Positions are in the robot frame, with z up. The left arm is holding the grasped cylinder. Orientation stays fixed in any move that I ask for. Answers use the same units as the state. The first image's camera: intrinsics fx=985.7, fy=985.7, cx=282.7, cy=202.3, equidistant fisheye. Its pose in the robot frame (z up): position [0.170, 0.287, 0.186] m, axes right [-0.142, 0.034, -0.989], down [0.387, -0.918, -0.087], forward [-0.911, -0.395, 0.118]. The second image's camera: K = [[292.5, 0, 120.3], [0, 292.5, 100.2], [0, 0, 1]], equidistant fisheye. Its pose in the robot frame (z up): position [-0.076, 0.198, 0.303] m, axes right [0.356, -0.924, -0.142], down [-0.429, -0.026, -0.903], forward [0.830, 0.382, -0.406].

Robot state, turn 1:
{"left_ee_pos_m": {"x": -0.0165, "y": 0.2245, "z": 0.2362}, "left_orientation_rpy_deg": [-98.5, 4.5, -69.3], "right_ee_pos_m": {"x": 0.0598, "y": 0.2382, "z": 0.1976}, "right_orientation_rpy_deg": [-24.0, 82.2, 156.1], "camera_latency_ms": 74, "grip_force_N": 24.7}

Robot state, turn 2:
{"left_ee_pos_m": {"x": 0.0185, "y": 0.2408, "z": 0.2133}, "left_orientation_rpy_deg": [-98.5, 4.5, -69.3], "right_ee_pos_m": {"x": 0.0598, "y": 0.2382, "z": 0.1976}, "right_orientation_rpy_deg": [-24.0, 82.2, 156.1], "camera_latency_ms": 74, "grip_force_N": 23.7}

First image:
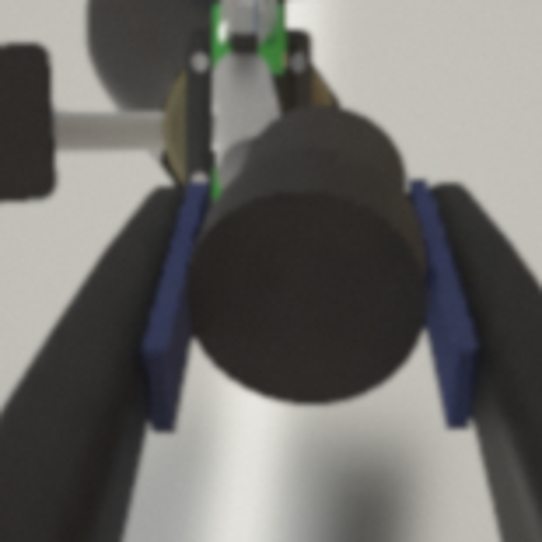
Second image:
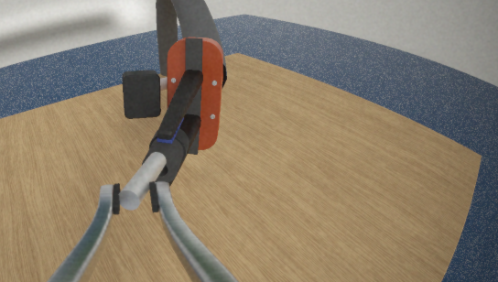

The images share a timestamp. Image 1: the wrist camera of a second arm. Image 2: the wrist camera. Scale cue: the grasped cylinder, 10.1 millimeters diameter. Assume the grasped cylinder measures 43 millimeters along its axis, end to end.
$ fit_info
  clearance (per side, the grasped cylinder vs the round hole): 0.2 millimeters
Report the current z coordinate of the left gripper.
0.2133
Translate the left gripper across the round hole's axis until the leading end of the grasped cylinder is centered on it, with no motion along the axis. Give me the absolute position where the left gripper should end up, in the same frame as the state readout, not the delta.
{"x": 0.0181, "y": 0.2416, "z": 0.2037}
